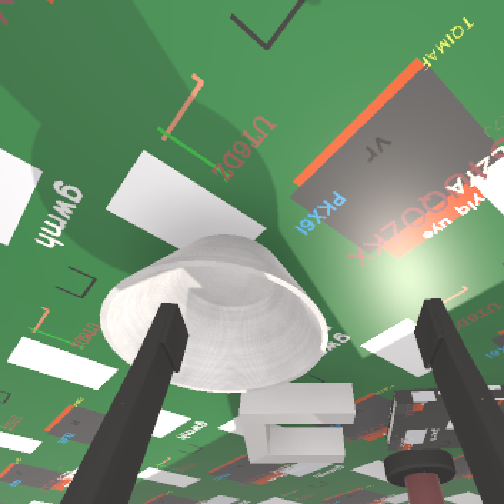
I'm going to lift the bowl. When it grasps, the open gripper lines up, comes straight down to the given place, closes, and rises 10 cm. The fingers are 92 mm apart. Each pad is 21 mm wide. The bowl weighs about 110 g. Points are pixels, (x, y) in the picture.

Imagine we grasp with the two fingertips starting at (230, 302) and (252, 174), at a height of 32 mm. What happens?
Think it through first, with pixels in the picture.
Way in: clear.
The fingers overlap it by 21 mm from their tips.
Width at the pads: 14 mm
Once gripped, the pads press on it about 15° from head-on.
Weight: about 110 g
Center of mass: (225, 299), 56 mm horizontally from the middle of where it's gripped
That's more twist than the pads can resist.
Answer: It swings in the fingers, since they grip too far from its center of mass.
